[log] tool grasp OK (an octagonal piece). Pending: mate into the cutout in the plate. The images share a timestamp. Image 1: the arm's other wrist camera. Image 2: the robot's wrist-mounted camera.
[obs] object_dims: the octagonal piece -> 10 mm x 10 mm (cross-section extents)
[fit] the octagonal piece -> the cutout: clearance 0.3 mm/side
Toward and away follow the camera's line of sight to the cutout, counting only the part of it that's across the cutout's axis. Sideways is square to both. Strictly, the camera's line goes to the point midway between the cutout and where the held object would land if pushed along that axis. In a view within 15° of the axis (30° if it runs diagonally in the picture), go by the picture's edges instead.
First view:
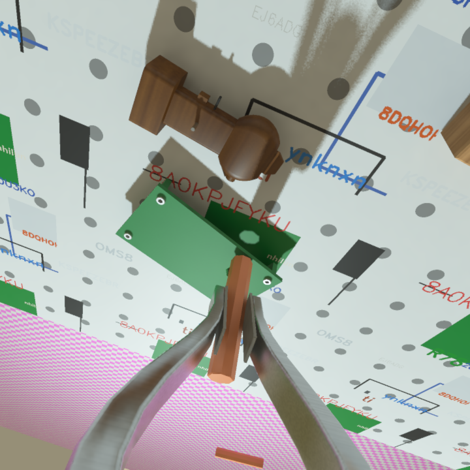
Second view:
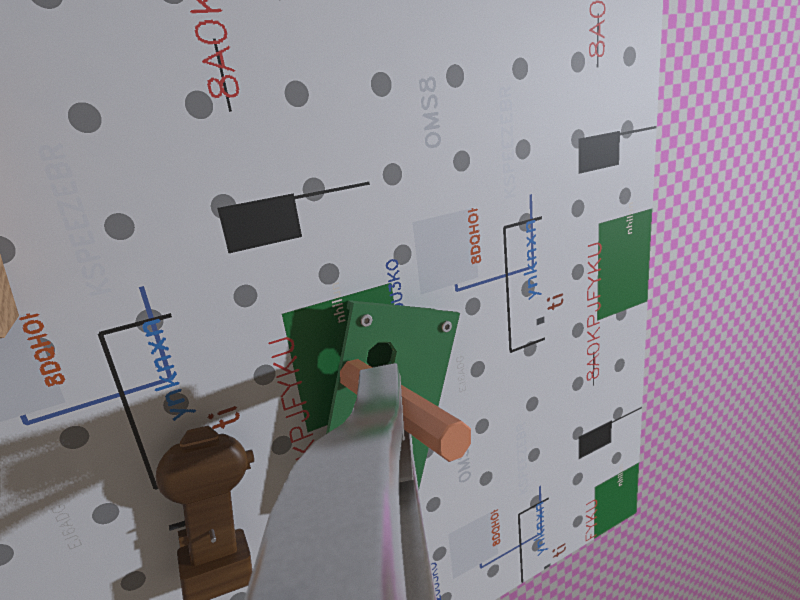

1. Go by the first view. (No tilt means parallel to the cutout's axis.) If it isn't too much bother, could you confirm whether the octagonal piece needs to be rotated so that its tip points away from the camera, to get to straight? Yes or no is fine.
Yes

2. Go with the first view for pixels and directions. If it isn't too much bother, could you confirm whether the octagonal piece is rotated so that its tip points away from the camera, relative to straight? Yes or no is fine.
No

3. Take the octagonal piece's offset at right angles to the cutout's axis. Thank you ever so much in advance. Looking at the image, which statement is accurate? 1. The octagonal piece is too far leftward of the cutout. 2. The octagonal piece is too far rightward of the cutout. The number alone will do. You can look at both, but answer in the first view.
2

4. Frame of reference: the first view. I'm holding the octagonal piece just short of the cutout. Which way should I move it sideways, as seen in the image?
Left.

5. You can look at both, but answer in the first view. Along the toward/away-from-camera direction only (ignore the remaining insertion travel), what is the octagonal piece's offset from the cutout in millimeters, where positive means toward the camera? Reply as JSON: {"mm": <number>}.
{"mm": 12.4}

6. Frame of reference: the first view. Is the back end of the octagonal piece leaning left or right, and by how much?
Right, 4°
